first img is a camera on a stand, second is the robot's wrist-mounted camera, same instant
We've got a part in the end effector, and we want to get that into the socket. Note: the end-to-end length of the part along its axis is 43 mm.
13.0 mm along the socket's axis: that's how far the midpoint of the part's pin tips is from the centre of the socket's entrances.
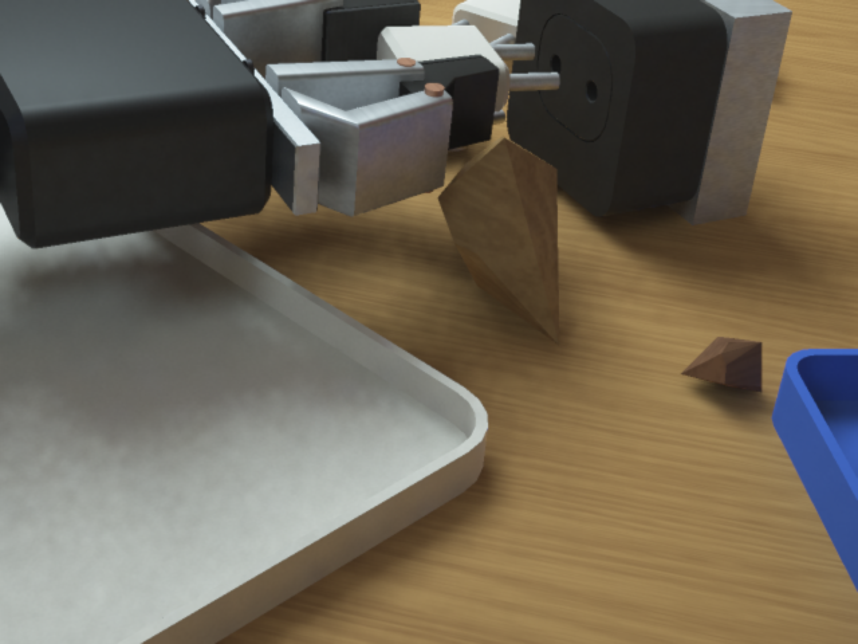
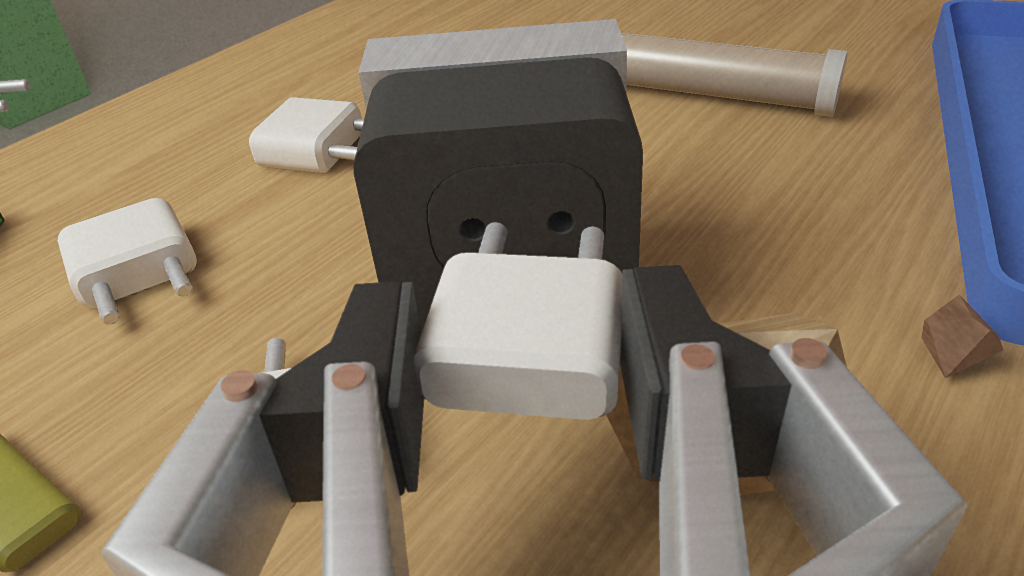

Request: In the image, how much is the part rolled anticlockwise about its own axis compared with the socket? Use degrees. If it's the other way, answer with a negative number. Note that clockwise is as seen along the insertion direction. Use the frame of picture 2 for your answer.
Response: -1
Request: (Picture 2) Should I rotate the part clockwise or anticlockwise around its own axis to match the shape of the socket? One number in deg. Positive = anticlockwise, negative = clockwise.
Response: 1
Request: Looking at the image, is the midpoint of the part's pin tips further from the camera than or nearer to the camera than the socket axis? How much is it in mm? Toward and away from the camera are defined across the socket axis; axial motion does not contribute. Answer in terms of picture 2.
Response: nearer, 7 mm
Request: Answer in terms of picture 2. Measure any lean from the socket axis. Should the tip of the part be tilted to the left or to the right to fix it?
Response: The tip should be tilted to the left.
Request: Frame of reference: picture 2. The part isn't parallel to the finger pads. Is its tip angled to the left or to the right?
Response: right
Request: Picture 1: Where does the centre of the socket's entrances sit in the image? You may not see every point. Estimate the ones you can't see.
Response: (573, 77)
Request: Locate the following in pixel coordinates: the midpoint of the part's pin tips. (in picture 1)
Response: (545, 66)
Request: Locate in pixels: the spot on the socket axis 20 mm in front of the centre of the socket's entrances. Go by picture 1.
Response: (510, 85)
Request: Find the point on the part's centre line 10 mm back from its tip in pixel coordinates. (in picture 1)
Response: (510, 67)
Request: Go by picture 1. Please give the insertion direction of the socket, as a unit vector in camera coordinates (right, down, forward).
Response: [0.89, -0.18, 0.41]
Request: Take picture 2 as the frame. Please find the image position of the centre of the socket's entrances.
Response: (517, 226)
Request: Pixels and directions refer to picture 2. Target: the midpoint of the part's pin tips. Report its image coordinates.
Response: (544, 232)
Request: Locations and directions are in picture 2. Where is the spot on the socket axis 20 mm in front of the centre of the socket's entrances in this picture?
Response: (520, 284)
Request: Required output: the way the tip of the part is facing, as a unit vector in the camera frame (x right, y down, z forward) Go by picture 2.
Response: [0.15, -0.63, 0.77]
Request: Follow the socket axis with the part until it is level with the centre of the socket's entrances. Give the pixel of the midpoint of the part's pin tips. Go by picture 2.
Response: (540, 196)
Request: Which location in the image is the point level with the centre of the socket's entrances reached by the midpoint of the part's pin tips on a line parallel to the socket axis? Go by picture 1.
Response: (586, 61)
